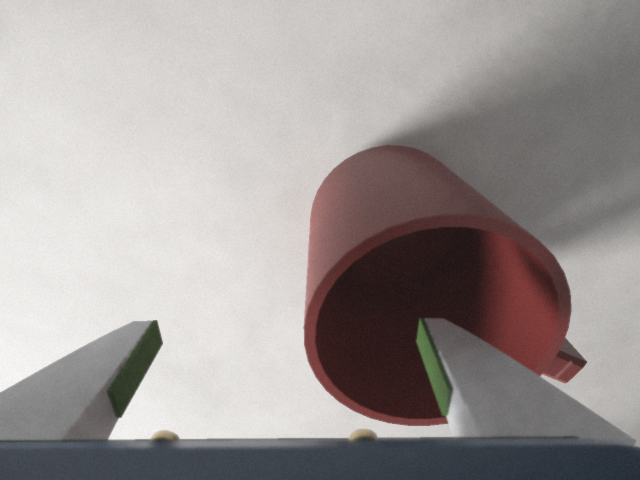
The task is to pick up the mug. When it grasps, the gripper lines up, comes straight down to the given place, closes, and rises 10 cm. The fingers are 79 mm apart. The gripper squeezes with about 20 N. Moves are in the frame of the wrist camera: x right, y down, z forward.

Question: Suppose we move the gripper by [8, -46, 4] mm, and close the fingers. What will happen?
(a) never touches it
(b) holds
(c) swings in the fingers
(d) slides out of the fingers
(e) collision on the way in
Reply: e

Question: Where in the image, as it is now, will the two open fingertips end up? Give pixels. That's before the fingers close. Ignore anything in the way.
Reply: [193, 184] and [440, 182]

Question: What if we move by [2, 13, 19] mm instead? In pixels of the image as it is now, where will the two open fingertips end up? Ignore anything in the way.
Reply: [189, 354] and [409, 352]

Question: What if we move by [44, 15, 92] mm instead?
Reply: [311, 317] and [452, 316]

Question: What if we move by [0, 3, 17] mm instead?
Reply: [181, 327] and [403, 325]

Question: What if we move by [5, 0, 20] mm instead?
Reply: [199, 317] and [418, 316]
